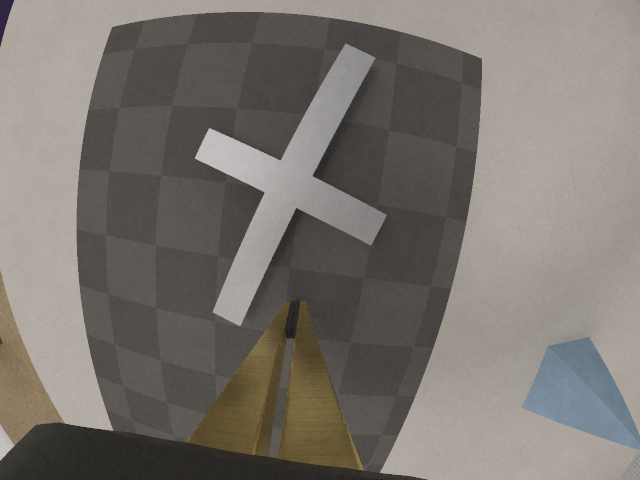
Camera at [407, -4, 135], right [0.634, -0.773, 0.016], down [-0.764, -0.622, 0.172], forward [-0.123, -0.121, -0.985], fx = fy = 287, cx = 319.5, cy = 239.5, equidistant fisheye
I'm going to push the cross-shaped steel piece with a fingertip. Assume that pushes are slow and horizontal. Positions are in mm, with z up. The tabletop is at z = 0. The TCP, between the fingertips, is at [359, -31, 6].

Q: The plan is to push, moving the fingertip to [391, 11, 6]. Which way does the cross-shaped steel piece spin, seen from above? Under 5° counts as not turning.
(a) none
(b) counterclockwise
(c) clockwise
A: c

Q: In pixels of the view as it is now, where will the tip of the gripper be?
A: [265, 197]

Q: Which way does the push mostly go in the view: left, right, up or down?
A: up
